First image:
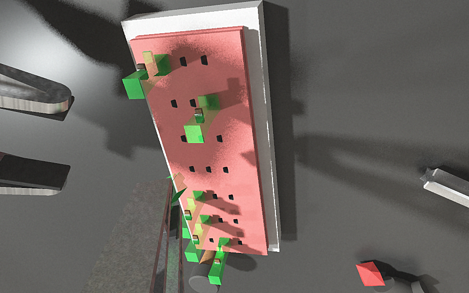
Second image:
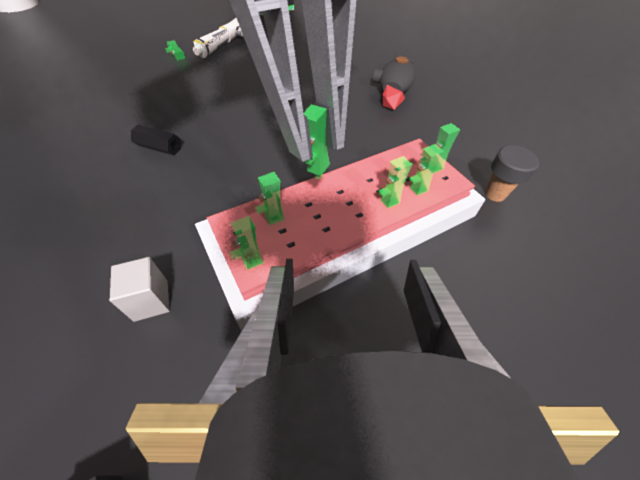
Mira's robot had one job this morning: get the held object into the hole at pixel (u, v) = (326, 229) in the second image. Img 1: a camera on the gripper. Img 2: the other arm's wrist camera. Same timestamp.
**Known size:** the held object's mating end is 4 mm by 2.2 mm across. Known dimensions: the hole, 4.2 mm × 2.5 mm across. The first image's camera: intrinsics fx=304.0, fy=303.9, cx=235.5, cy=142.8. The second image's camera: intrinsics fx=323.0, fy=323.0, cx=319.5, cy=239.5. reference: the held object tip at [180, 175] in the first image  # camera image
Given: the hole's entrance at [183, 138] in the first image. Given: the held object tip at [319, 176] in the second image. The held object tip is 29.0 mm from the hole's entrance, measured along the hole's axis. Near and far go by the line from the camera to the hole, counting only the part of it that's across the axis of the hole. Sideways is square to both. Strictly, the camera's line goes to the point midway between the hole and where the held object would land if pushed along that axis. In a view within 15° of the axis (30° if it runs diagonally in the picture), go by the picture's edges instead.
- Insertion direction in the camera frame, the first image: [0.20, -0.56, 0.80]
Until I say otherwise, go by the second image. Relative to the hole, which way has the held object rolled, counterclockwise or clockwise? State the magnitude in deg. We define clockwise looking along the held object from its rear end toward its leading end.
Hard to tell from this view: somewhere between 14° counterclockwise and 45° counterclockwise. I'd look again from closer, or from another side.
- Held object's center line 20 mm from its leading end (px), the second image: [316, 141]
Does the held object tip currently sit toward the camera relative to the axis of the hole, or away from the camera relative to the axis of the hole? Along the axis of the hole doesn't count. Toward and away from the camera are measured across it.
Away
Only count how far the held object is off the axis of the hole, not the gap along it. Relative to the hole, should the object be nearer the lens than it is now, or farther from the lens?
Nearer
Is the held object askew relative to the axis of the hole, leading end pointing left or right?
Right
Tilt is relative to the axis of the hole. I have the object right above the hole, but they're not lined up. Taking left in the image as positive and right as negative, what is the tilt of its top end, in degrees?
5°
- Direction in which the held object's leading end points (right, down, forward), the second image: [0.07, 0.55, 0.83]
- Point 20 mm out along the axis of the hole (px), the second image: [328, 203]
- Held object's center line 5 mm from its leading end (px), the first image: [176, 182]
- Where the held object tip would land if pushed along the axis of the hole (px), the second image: [318, 217]
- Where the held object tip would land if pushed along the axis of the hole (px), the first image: [200, 139]
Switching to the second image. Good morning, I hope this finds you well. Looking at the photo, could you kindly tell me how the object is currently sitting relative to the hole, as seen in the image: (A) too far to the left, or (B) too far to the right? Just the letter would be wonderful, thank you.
A
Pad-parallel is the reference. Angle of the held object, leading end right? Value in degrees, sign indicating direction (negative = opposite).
6
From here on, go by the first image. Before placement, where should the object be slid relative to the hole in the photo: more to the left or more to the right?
It should be slid more to the left.
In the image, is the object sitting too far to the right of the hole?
Yes
